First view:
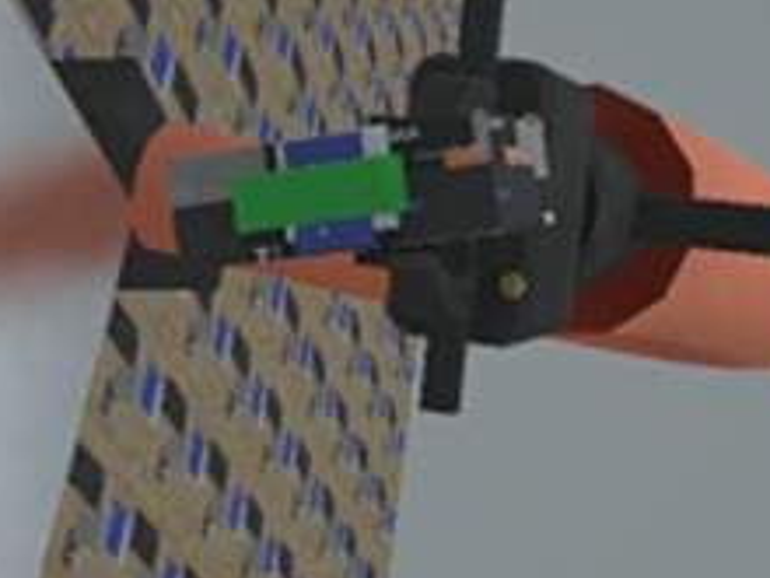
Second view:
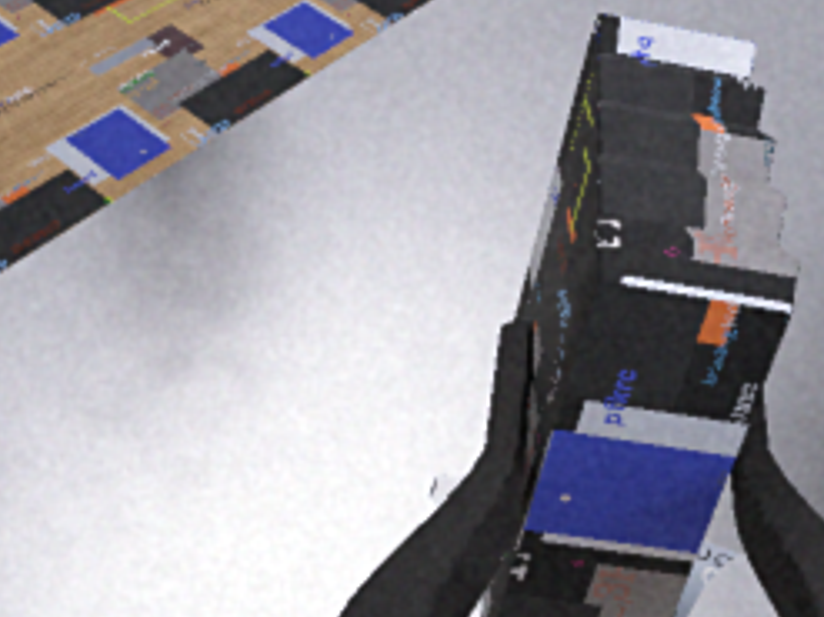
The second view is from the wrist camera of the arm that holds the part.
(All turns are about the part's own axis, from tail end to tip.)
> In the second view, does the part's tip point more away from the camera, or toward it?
away
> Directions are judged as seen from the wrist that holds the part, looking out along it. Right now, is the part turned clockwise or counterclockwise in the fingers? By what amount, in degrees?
clockwise, 13°
